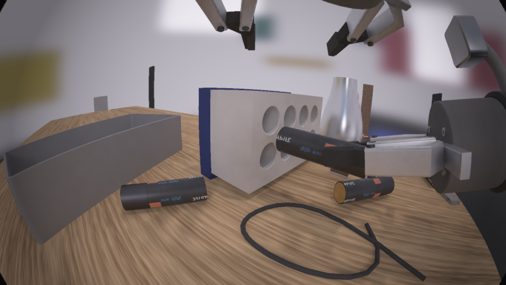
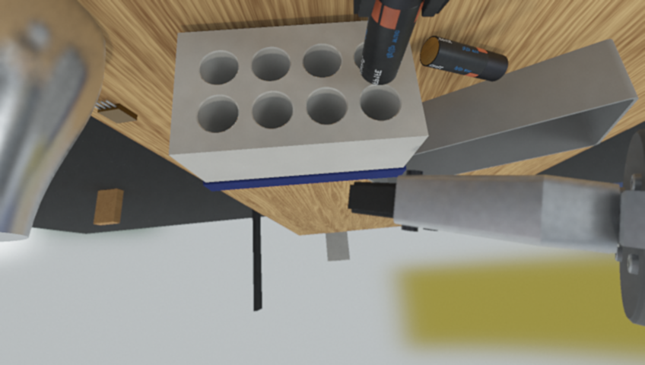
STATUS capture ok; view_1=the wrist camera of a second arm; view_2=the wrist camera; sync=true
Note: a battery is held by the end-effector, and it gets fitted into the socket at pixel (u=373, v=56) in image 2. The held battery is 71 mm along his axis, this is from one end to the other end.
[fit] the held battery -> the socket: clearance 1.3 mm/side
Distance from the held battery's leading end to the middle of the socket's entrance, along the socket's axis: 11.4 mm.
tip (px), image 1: [282, 138]
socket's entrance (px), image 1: [268, 156]
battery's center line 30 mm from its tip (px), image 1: [316, 148]
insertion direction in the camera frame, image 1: [-0.75, -0.22, 0.63]
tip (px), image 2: [378, 69]
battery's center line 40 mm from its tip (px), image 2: [395, 6]
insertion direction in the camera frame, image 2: [0.00, 0.28, 0.96]
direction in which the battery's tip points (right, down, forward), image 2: [0.00, 0.30, 0.95]
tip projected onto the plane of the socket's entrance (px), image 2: [374, 82]
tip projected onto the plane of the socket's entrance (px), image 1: [271, 136]
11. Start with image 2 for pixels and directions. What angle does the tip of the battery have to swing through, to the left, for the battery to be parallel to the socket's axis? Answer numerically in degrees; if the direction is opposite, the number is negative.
0
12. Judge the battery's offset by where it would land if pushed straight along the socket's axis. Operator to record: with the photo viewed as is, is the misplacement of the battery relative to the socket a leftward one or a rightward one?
Rightward
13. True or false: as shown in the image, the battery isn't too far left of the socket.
True
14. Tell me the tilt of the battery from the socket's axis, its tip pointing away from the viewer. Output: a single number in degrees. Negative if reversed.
-1
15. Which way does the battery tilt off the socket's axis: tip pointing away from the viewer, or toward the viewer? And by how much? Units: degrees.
toward, 1°
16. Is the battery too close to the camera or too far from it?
Too close
